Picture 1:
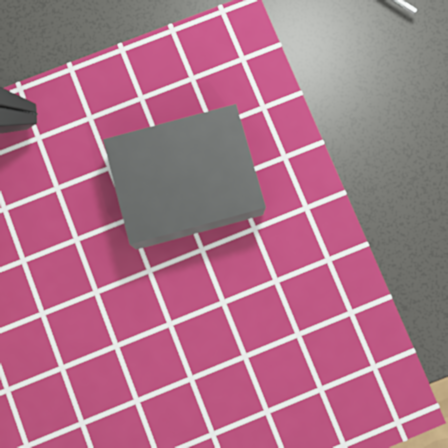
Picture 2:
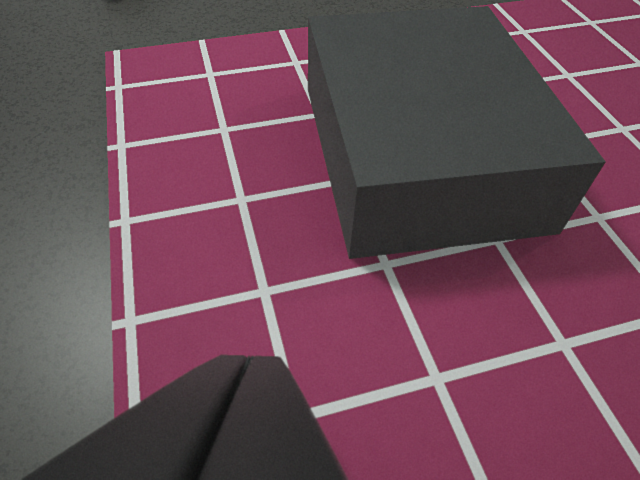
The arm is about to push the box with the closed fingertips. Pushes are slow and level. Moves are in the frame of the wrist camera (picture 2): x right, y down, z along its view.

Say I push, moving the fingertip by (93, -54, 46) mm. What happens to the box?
It slides, and turns counterclockwise by about 15° (seen from above).

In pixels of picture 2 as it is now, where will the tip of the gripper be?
(535, 190)
